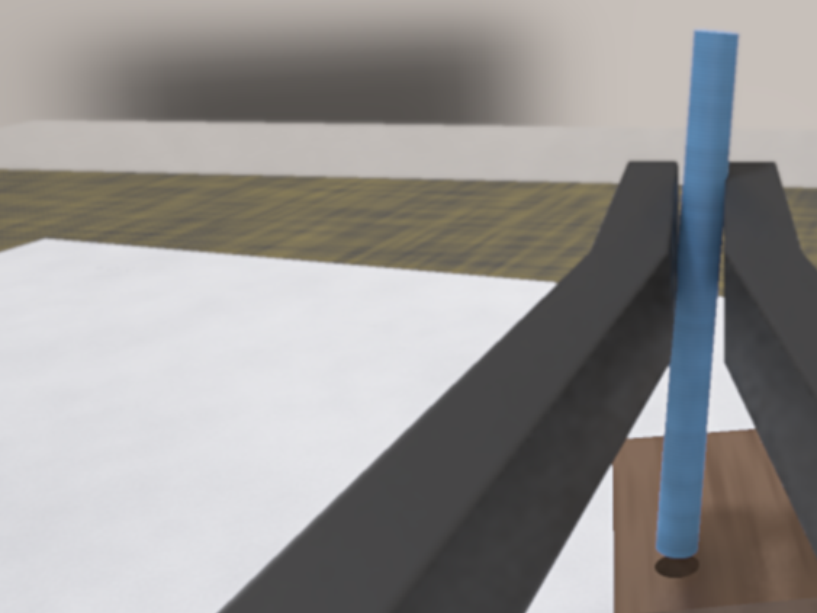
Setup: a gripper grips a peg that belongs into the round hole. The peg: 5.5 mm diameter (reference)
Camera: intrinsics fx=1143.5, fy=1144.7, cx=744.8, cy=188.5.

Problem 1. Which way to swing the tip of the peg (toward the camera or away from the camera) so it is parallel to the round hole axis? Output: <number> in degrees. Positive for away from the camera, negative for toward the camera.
2.5
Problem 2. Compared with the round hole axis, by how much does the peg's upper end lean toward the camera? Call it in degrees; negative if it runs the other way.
-2.5
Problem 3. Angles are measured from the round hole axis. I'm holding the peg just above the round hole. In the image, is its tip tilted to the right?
No
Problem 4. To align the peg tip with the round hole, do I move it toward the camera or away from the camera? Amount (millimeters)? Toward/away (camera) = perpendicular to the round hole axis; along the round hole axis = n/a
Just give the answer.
toward, 0.6 mm
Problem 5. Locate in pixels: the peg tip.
(676, 547)
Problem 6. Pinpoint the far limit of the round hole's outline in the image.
(676, 553)
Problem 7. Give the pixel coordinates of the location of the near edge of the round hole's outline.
(677, 578)
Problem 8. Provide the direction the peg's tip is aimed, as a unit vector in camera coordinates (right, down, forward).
[-0.08, 0.98, 0.18]
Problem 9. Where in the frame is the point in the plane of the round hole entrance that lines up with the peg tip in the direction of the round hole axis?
(677, 563)
